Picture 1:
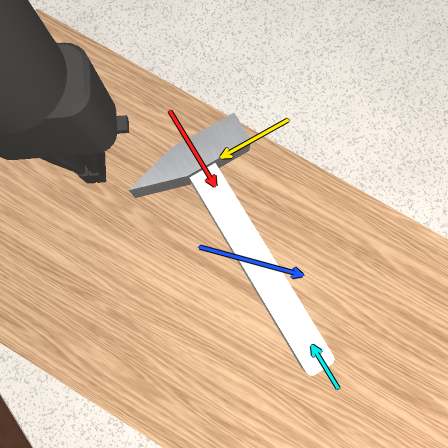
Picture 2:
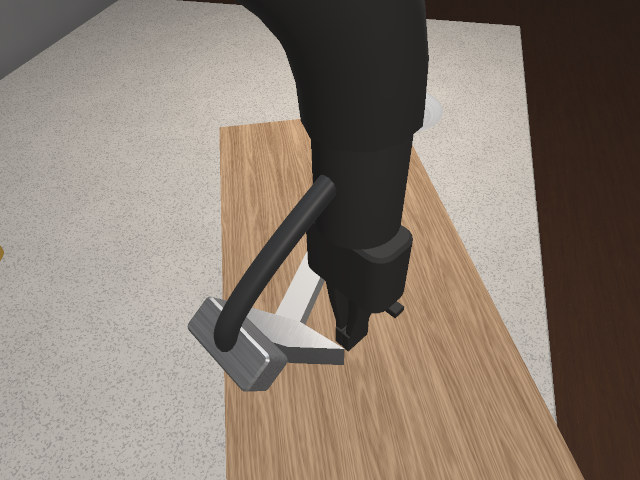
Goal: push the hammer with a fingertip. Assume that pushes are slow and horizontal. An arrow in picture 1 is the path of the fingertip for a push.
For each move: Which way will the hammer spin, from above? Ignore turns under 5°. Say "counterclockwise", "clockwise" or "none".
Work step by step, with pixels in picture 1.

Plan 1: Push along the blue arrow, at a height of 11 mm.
Center of mass: [204, 167]
Path: [200, 247] to [301, 274]
Looking along the push, its line passes 74 mm right of the center of mass.
Pushing on the right turns it counterclockwise.
Answer: counterclockwise
